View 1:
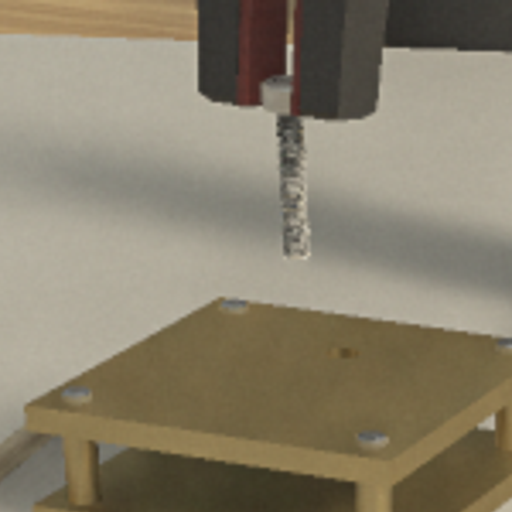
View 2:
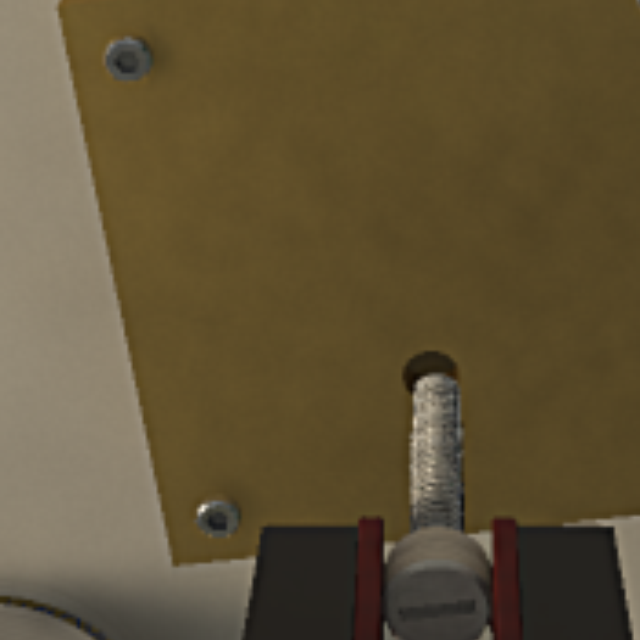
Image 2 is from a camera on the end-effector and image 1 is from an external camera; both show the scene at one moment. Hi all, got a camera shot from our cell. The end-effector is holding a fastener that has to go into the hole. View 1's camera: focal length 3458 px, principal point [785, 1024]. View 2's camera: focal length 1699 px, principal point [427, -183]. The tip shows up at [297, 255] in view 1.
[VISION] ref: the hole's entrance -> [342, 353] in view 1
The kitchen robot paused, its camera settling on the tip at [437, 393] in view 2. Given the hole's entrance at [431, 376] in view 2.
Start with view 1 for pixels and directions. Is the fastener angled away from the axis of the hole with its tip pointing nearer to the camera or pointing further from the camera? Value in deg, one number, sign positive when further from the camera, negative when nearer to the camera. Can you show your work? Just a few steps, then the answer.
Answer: If it were straight, the fastener would be seen about 74° from end-on
It's seen about 73° from end-on
Its rear end leans 74 - 73 = 1° nearer to the camera, so its tip points further from the camera
Answer: 1
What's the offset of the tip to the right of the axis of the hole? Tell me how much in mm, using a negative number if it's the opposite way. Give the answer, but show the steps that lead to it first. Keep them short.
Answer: Tip at [297, 255], hole at [342, 353]
Gap along the axis ≈ 17.4 mm
Pushed straight in, it lands at [301, 370]
Its miss has a component of 41.9 px to the left
Scale that way ≈ 6.72 px/mm
Offset = 41.9 / 6.72 = 6.2 mm
Answer: -6.2
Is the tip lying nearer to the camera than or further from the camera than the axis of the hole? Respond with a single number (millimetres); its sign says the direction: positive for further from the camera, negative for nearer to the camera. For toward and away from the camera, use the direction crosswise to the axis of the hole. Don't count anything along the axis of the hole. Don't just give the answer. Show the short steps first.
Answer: View 1: tip at [297, 255], hole at [342, 353]
View 2: tip at [437, 393], hole at [431, 376]
Let g be the gap along the axis, d the offset away from view 1's camera, and s the offset to the right in view 1
s ≈ -6.2 mm
In view 1 it looks 14.2 mm out along the axis: 0.95 g + 0.3 d = 14.2
In view 2 it looks 0.5 mm across the axis (right is positive): 0.58 d - 0.82 s = 0.5
Solving: g = 17.4 mm, d = -7.9 mm
Answer: -7.9
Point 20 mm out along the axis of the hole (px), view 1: [338, 222]
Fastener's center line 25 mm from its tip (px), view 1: [287, 84]
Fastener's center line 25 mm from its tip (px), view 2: [437, 607]
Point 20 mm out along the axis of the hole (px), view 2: [430, 519]
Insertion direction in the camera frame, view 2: [0.01, -0.27, 0.96]
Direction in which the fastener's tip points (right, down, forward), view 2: [0.00, -0.25, 0.97]
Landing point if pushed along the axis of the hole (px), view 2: [437, 280]
